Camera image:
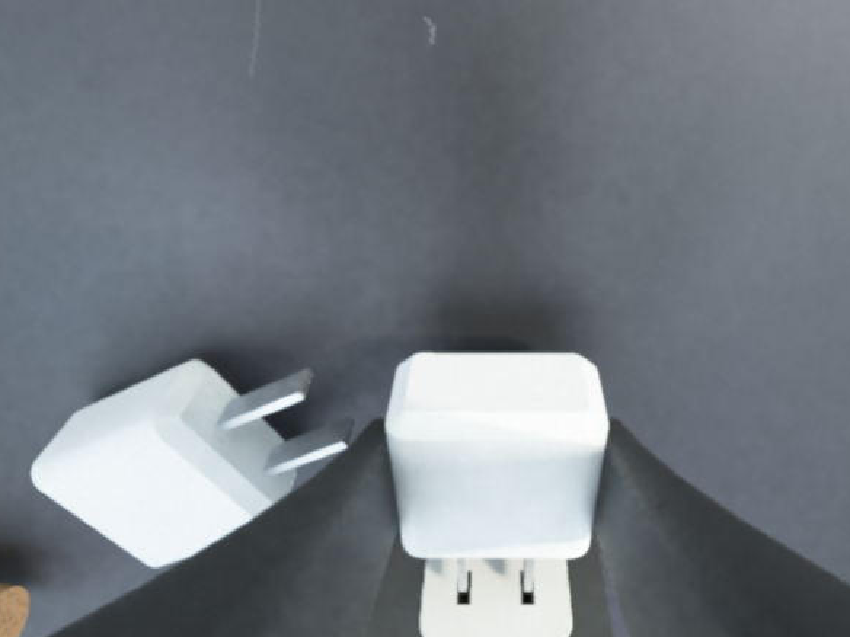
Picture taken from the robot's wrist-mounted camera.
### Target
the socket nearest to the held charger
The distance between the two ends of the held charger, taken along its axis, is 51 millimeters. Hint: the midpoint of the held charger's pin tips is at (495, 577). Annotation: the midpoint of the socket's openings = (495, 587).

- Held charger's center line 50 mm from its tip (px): (496, 388)
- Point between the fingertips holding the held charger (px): (496, 462)
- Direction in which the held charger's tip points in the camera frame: [-0.01, 0.81, 0.59]
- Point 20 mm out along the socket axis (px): (495, 525)
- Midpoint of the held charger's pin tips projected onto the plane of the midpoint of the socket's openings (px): (495, 586)

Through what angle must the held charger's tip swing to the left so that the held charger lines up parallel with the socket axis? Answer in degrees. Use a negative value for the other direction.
0

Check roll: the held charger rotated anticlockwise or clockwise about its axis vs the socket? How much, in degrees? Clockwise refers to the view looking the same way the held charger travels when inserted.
0 degrees

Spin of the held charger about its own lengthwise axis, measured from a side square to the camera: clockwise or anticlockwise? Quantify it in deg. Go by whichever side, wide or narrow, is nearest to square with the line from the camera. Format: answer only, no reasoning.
0 degrees

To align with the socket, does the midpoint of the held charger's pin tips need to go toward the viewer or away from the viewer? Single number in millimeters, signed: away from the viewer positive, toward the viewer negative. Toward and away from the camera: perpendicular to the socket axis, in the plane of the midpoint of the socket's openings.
0
